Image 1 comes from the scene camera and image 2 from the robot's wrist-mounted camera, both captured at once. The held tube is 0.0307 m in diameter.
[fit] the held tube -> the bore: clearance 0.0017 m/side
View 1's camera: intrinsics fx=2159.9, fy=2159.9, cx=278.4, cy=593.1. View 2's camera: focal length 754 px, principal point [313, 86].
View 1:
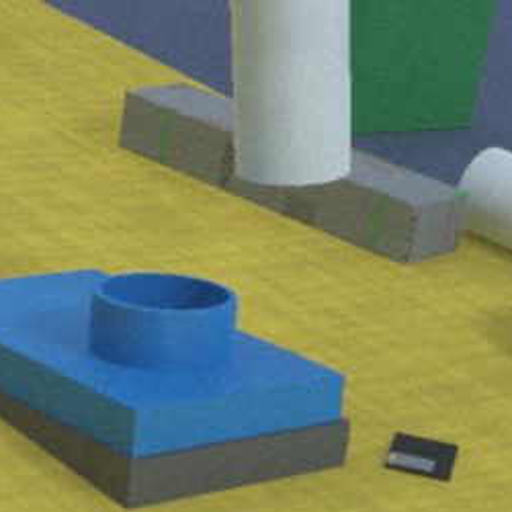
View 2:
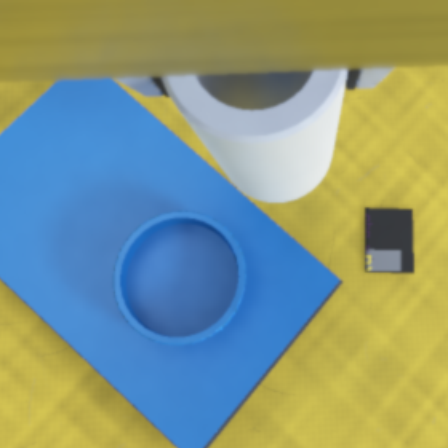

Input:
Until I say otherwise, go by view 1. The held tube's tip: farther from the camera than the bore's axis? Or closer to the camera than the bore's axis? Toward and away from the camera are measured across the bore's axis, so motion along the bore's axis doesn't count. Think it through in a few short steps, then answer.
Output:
Leading end at [292, 170], bore at [164, 291]
Gap along the axis ≈ 28.7 mm
Pushed straight in, it lands at [283, 274]
Its miss has a component of 26.5 px farther from the camera
Scale that way ≈ 0.97 px/mm
Offset = 26.5 / 0.97 = 27.3 mm
Final answer: Farther
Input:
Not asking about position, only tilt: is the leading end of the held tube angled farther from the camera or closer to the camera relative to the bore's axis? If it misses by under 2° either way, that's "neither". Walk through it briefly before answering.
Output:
If it were straight, the held tube would be seen about 78° from end-on
It's seen about 75° from end-on
Its tail end leans 78 - 75 = 3° closer to the camera, so its leading end points farther from the camera
Final answer: Farther
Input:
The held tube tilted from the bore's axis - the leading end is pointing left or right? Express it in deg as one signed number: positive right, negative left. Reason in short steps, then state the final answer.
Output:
Leading end at [292, 170]
30 mm back along its center line: [290, 57]
If it were straight, that would be at [303, 56]
The difference has a component of 12.1 px left
At about 3.81 px/mm, that's 12.1 / 3.81 = 3.2 mm
Its tail end leans asin(3.2 / 30) = 6° that way, so its leading end points right
Final answer: 6
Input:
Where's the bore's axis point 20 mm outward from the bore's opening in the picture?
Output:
[170, 216]
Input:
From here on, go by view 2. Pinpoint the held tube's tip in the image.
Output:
[276, 146]
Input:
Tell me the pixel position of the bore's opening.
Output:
[179, 275]
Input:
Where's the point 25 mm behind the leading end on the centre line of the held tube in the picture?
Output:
[272, 127]
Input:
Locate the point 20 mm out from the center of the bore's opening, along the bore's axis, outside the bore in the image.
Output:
[175, 270]
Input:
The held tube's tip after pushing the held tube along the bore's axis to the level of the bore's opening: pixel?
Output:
[271, 168]
